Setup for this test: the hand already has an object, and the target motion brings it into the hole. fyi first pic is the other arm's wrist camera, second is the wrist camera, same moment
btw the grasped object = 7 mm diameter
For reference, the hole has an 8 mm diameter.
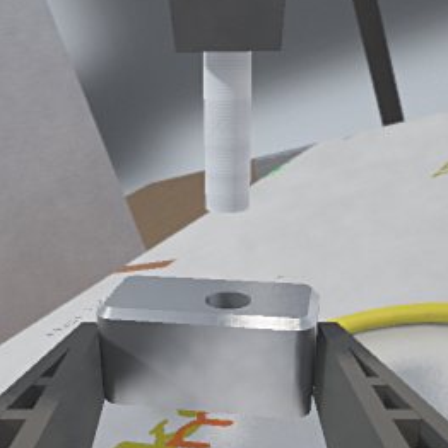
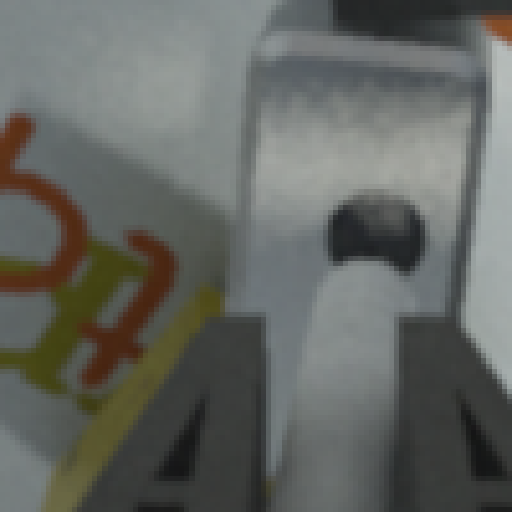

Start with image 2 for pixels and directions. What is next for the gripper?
It's lined up and straight, so push it straight in.
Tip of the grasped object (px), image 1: (227, 207)
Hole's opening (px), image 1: (228, 300)
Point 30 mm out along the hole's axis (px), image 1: (228, 114)
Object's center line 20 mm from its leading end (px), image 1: (227, 71)
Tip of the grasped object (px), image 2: (365, 307)
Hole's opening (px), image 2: (375, 238)
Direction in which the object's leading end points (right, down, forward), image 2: [0.07, -0.39, 0.92]
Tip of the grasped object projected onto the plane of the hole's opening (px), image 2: (375, 240)
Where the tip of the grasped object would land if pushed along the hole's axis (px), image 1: (227, 300)
